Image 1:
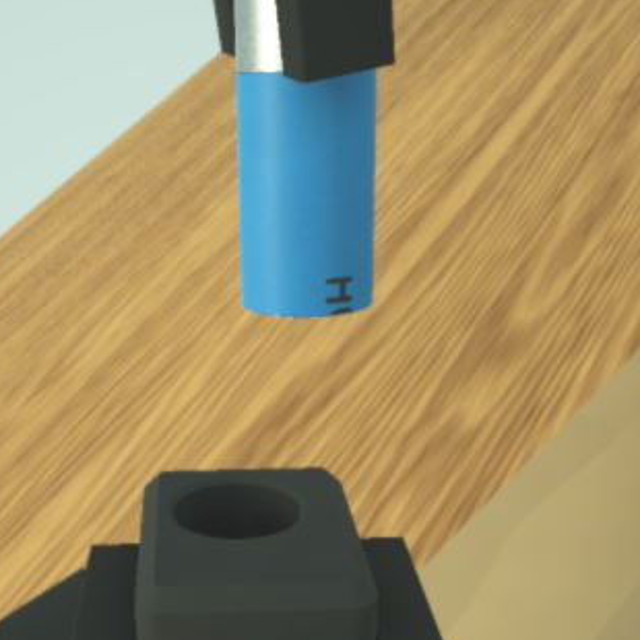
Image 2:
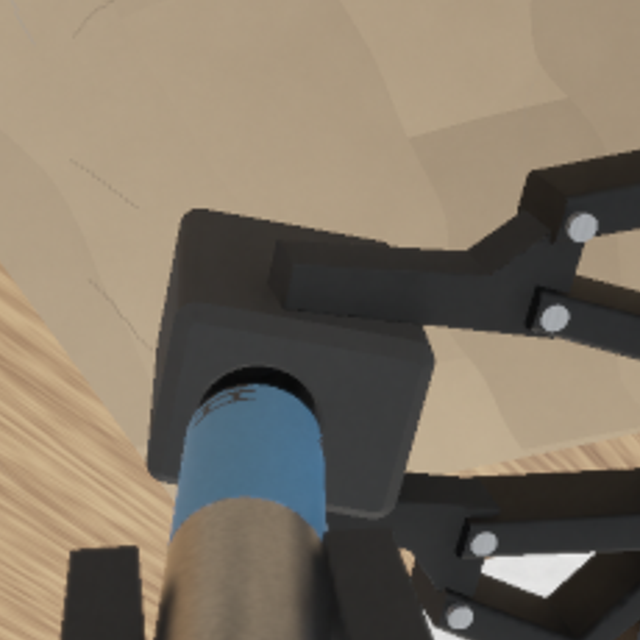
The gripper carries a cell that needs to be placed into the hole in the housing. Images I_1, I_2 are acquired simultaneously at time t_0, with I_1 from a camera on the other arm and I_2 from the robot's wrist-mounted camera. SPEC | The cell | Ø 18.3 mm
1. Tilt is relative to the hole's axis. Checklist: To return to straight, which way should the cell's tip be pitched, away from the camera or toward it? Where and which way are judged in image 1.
The tip should be pitched 3° away from the camera.
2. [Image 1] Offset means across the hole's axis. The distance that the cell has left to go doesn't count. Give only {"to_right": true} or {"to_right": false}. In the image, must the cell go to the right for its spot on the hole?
{"to_right": false}
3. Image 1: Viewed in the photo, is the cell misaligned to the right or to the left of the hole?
Right
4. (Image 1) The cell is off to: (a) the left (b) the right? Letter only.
b
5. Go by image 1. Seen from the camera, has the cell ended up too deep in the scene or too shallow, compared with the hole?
Too deep
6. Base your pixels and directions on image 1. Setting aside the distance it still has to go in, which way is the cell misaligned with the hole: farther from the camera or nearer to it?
Farther
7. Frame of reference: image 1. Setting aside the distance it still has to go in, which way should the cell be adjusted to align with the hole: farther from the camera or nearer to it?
Nearer
